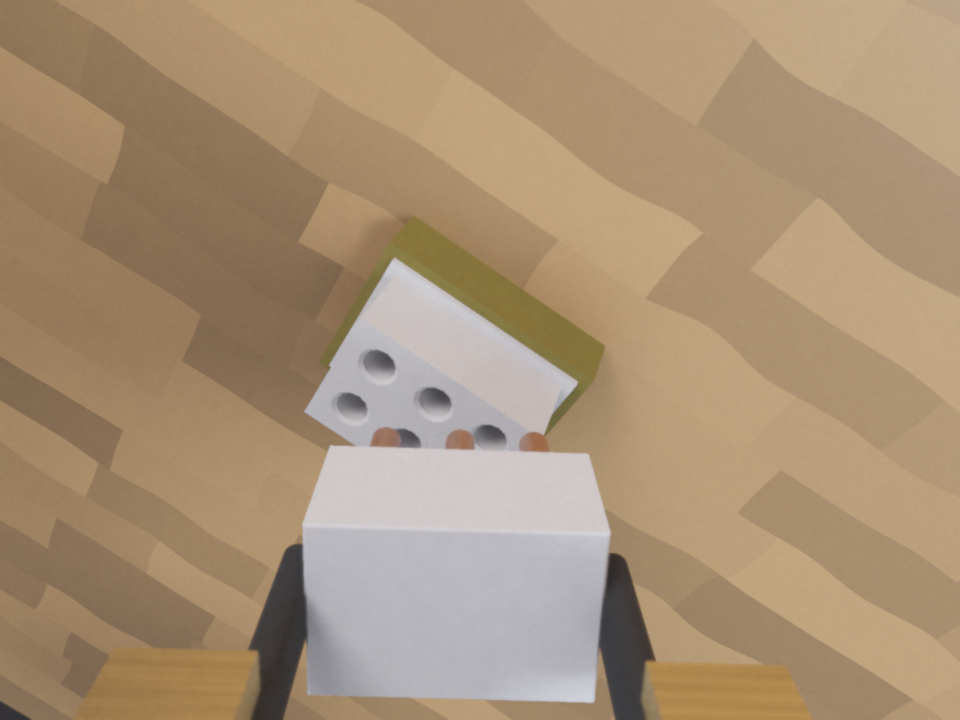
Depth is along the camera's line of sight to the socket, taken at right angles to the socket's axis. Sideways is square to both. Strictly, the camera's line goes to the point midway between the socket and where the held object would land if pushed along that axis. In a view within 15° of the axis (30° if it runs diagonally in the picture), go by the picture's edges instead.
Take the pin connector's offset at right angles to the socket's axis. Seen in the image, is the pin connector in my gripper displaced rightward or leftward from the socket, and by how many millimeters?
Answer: Rightward, 10.3 mm

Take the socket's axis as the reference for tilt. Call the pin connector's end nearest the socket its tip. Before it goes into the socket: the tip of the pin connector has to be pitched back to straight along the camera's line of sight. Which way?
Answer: Toward the lens

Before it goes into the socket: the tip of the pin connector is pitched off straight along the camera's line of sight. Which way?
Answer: Away from the lens

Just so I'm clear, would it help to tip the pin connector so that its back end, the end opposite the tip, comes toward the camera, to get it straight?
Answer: No

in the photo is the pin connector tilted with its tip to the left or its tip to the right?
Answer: left

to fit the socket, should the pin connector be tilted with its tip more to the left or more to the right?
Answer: right

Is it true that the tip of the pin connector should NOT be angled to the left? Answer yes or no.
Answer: yes

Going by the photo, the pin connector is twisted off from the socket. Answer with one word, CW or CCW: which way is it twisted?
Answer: CCW

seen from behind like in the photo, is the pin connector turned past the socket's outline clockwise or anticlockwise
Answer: anticlockwise

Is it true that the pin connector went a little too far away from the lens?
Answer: No

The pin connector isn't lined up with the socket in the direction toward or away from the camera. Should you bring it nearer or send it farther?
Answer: Farther
